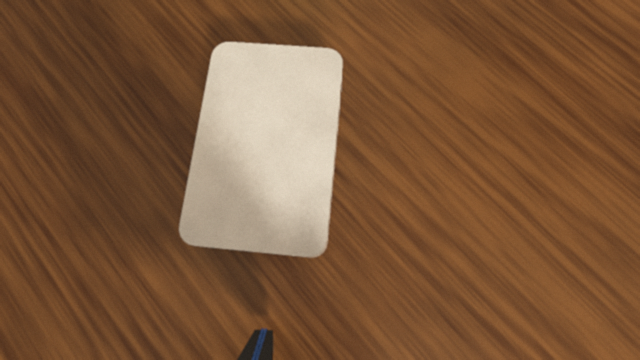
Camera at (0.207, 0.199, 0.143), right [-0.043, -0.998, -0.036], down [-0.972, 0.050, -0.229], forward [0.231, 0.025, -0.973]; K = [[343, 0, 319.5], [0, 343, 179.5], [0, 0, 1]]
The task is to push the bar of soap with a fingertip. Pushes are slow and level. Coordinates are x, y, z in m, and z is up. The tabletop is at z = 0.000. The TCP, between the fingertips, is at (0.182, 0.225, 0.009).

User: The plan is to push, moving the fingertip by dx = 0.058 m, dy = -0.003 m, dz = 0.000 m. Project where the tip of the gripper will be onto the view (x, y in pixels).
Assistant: (271, 181)

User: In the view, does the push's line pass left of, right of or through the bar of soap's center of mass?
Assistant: Through it

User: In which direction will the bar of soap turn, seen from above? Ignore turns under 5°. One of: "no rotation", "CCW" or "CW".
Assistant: no rotation

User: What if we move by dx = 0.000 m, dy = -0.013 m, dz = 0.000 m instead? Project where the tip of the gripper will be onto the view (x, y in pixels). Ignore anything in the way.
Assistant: (299, 334)
